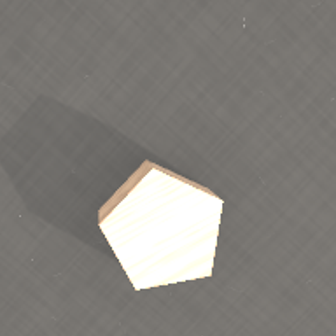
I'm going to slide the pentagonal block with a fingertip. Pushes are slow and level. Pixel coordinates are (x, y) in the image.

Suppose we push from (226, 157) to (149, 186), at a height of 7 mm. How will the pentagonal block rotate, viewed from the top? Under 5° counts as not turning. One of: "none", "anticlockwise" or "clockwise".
anticlockwise
